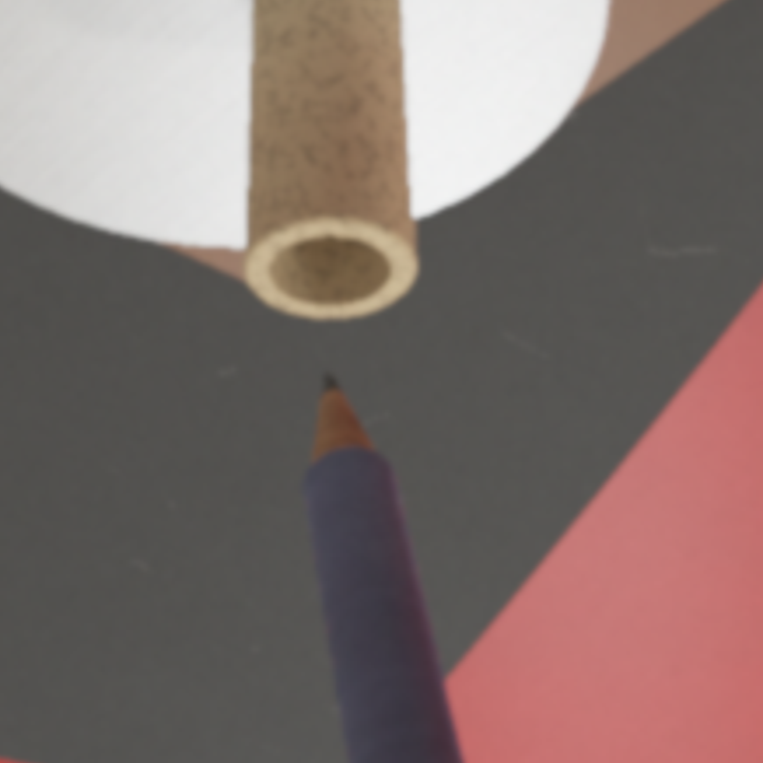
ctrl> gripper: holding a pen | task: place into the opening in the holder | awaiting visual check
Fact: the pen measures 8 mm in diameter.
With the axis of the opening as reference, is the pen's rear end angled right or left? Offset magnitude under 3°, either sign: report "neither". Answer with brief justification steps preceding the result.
Leading end at [328, 376]
30 mm back along its center line: [368, 580]
If it were straight, that would be at [334, 674]
The difference has a component of 35.6 px right
At about 12.19 px/mm, that's 35.6 / 12.19 = 2.9 mm
Its rear end leans asin(2.9 / 30) = 6° that way, so its leading end points left
So: right

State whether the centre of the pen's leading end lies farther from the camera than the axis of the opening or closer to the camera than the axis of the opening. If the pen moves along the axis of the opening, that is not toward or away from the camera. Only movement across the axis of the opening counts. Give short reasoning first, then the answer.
Leading end at [328, 376], opening at [330, 271]
Gap along the axis ≈ 17.4 mm
Pushed straight in, it lands at [326, 227]
Its miss has a component of 44.6 px closer to the camera
Scale that way ≈ 5.76 px/mm
Offset = 44.6 / 5.76 = 7.7 mm
So: closer

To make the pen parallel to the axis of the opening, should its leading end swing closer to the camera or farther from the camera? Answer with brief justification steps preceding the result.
If it were straight, the pen would be seen about 58° from end-on
It's seen about 33° from end-on
Its rear end leans 58 - 33 = 25° closer to the camera, so its leading end points farther from the camera
So: closer

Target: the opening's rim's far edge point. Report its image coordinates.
[330, 306]

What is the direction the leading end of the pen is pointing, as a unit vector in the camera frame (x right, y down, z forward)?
[-0.16, -0.43, 0.89]

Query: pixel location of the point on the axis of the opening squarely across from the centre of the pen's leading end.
[332, 417]
